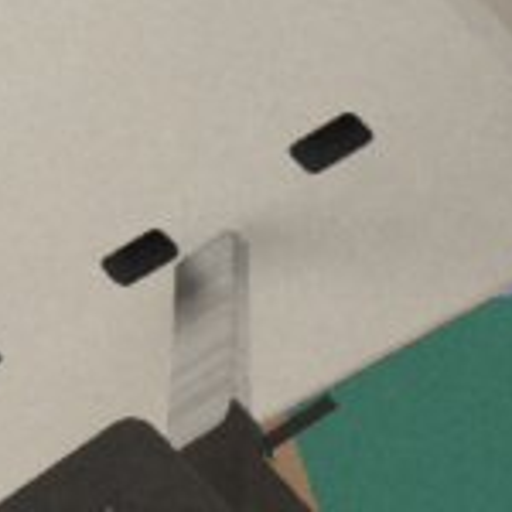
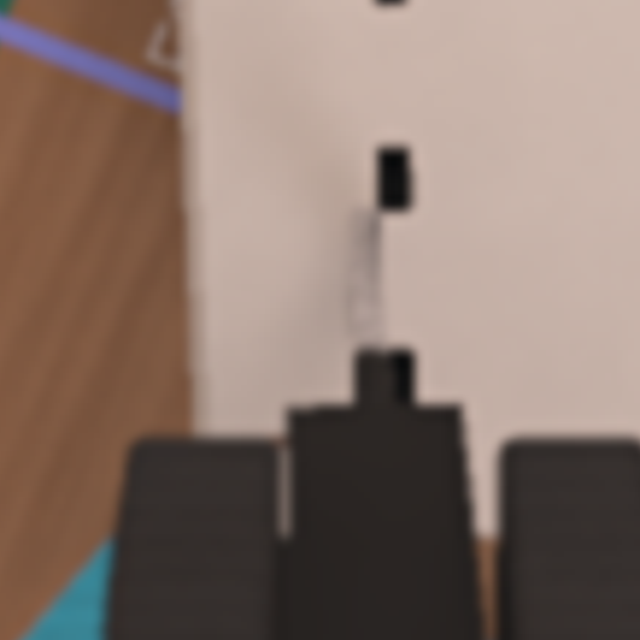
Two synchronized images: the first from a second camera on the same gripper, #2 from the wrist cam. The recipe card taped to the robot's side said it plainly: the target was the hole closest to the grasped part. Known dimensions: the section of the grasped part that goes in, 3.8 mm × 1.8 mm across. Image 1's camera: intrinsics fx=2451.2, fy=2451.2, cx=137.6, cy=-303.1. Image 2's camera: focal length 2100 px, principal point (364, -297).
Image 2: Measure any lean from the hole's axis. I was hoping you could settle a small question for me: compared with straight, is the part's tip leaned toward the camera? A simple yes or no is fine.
Yes

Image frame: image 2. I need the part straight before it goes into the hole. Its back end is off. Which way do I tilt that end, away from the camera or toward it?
Toward the camera.

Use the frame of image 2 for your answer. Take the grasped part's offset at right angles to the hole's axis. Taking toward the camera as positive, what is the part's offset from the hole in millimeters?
-3.2 mm

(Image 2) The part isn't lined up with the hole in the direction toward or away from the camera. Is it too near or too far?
Too far

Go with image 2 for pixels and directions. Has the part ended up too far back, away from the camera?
Yes

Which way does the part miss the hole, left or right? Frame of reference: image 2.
left

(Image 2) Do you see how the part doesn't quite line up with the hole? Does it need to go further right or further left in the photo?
It needs to go further right.
